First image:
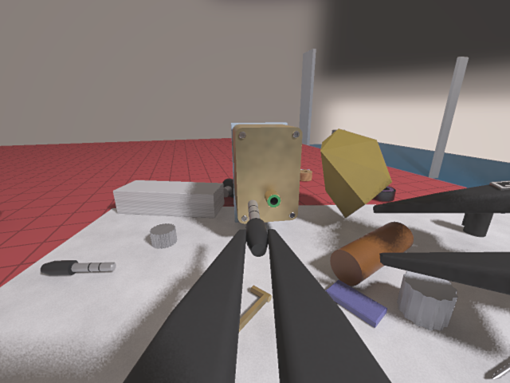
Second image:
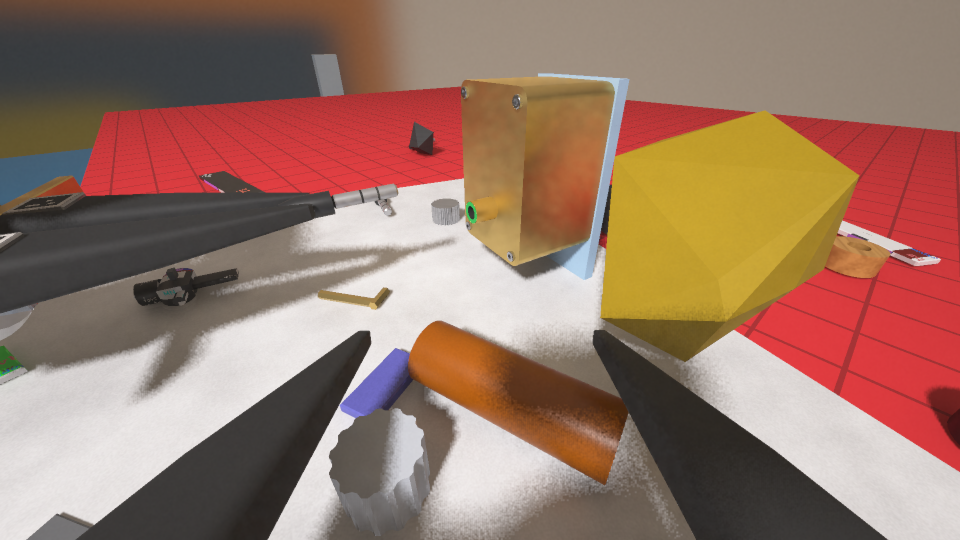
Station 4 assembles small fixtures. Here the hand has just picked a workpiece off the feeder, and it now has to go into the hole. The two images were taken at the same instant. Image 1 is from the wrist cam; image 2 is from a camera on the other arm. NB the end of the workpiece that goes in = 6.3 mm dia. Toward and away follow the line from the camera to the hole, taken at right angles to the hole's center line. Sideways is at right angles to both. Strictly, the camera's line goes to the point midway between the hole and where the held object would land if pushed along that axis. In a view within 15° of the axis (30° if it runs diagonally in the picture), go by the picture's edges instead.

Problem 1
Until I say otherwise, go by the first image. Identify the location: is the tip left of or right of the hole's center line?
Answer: left

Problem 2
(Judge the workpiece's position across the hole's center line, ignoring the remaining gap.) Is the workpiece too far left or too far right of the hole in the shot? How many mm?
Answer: Left, 15.0 mm

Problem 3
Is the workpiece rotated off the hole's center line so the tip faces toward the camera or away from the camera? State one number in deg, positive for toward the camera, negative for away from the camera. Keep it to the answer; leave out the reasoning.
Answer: 0.2

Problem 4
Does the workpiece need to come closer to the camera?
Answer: No.

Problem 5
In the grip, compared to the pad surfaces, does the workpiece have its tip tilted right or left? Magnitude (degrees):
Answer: 4.3° left

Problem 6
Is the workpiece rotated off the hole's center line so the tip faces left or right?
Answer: right

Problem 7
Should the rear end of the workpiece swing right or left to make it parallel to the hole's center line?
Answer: right
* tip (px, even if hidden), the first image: [252, 203]
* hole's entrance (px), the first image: [274, 201]
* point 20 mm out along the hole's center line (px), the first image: [279, 211]
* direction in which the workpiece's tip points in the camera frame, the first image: [-0.09, -0.35, 0.93]
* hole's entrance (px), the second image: [471, 212]
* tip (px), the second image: [396, 189]
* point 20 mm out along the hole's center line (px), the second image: [434, 221]
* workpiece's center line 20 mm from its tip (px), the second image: [354, 198]
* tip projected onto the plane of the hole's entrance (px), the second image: [450, 179]
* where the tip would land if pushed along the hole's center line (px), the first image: [247, 189]
